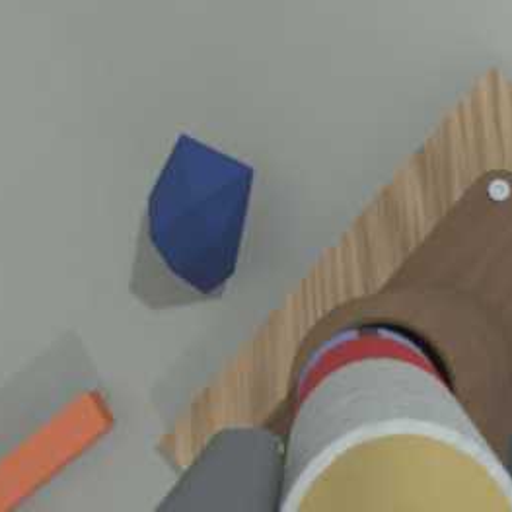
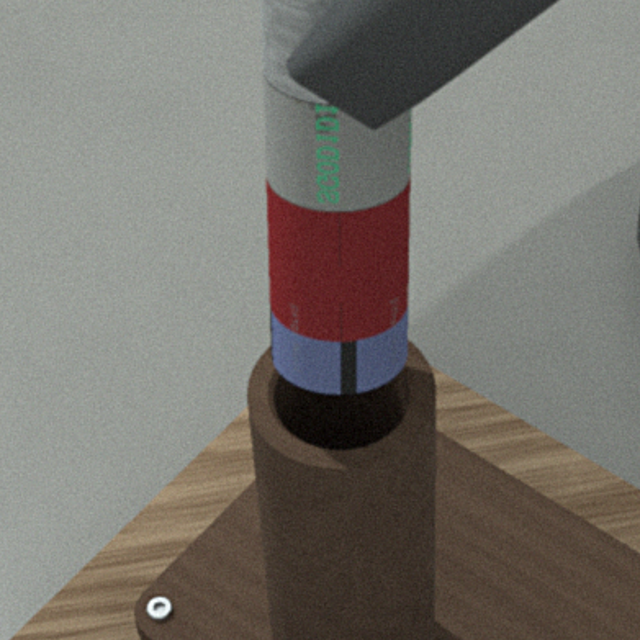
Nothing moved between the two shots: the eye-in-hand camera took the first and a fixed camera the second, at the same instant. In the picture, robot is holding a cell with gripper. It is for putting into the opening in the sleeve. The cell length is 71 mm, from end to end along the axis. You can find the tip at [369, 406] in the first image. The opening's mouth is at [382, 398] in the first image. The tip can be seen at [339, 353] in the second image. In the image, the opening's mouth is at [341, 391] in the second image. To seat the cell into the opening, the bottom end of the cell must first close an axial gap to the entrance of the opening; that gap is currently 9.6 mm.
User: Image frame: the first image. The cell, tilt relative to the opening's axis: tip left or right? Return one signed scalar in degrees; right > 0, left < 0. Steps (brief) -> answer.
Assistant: Tip at [369, 406]
50 mm back along its center line: [390, 498]
If it were straight, that would be at [269, 469]
The difference has a component of 117.9 px right
At about 10.0 px/mm, that's 117.9 / 10.0 = 11.8 mm
Its tail end leans asin(11.8 / 50) = 14° that way, so its tip points left
Answer: -14
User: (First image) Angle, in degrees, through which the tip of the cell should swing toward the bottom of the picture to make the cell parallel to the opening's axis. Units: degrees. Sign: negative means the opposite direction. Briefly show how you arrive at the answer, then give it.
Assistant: Tip at [369, 406]
50 mm back along its center line: [390, 498]
If it were straight, that would be at [269, 469]
The difference has a component of 26.5 px toward the bottom of the picture
At about 11.42 px/mm, that's 26.5 / 11.42 = 2.3 mm
Its tail end leans asin(2.3 / 50) = 3° that way, so its tip points toward the top of the picture
Answer: 3
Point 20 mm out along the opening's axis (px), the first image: [354, 416]
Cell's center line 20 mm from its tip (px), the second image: [338, 246]
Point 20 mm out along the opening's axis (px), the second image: [337, 310]
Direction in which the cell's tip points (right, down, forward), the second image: [0.00, 0.80, 0.60]
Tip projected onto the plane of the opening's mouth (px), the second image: [341, 392]
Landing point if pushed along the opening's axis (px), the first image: [381, 398]
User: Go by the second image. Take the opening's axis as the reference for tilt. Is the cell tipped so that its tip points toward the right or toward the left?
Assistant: Its tip points toward the left.
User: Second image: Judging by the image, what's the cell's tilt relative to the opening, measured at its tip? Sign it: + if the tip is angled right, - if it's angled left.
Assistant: -2°
